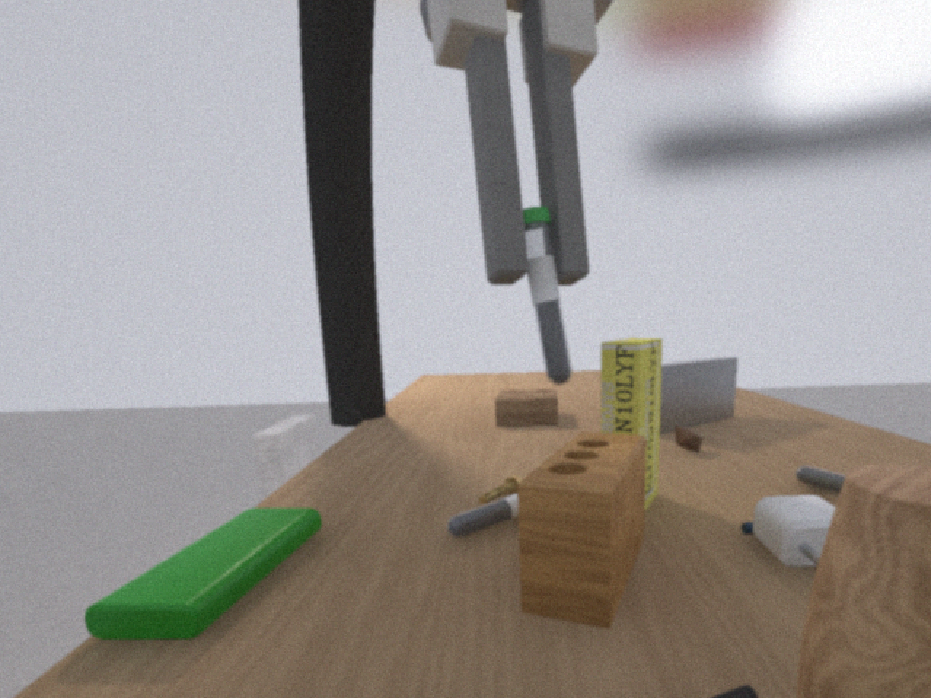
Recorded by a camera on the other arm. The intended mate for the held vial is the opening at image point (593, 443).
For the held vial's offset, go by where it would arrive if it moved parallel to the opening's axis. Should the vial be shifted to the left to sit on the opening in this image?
No

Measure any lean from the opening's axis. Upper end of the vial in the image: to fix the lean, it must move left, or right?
right

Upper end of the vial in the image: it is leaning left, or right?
left

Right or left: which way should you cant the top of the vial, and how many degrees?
Right, 10 degrees
